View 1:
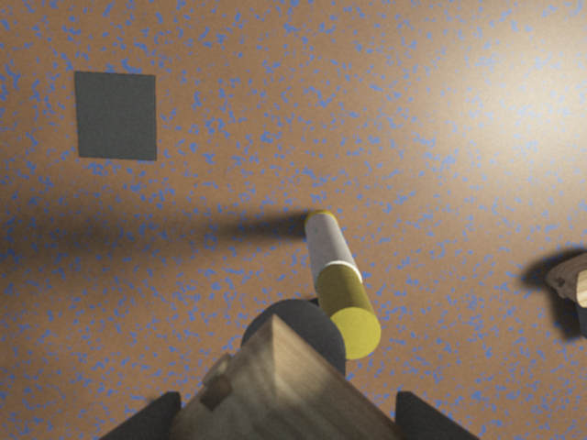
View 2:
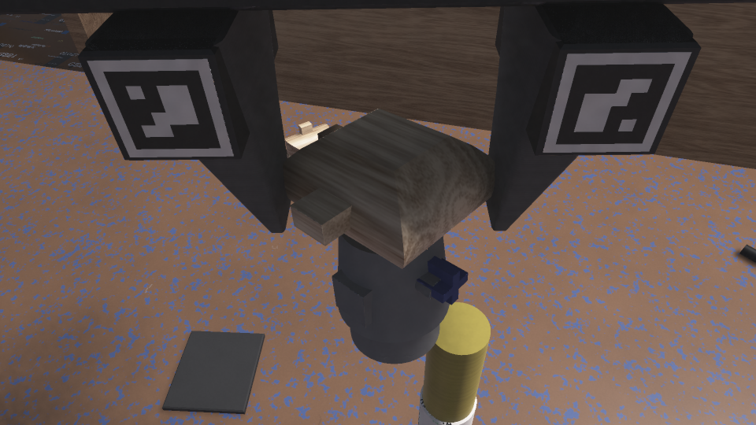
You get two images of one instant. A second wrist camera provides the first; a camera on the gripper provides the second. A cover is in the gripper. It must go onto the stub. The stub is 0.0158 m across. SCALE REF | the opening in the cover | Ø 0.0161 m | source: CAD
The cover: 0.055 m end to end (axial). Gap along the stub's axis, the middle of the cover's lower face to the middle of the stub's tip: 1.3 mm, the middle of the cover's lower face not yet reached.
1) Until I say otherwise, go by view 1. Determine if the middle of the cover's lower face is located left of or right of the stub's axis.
left
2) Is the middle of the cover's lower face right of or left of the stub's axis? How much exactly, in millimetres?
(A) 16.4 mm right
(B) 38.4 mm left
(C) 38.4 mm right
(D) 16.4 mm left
D
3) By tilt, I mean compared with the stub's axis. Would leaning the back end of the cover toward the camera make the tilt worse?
Yes
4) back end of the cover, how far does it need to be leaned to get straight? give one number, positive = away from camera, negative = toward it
+6°
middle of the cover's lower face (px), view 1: x=293, y=337
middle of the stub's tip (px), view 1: x=352, y=333
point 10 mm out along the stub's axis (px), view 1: x=358, y=352
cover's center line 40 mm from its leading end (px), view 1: x=289, y=420
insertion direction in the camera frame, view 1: [0.00, -0.24, 0.97]
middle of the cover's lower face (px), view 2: x=394, y=326
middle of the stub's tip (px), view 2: x=459, y=327
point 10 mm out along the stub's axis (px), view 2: x=463, y=304
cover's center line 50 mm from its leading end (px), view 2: x=386, y=159
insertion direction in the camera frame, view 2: [0.02, 0.73, 0.68]
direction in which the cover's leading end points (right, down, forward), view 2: [0.05, 0.79, 0.61]
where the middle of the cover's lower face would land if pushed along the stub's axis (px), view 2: x=394, y=329
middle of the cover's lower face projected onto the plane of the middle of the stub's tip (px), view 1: x=293, y=335
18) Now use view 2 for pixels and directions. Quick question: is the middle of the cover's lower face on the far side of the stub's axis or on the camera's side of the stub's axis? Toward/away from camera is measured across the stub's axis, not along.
camera's side
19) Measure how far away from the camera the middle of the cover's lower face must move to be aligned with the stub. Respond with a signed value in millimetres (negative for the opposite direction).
2.7
